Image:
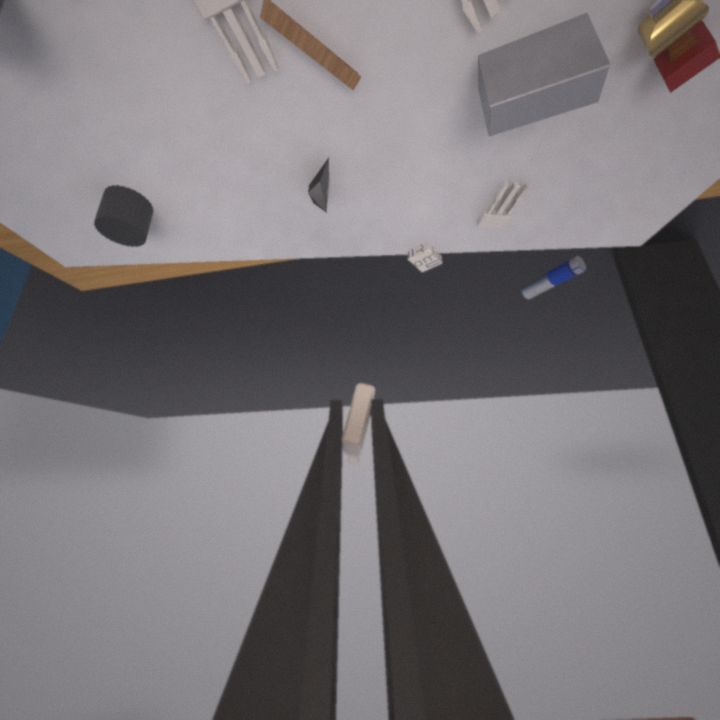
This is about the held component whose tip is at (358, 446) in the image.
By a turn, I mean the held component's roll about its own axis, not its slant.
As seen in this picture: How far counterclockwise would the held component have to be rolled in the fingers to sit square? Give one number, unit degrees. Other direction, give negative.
15
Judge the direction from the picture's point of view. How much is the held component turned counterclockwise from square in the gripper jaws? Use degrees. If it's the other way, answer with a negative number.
-15
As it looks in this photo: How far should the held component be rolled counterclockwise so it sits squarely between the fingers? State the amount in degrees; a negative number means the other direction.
15
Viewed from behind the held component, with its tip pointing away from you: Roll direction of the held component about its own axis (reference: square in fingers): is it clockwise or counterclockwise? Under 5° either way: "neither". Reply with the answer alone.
clockwise
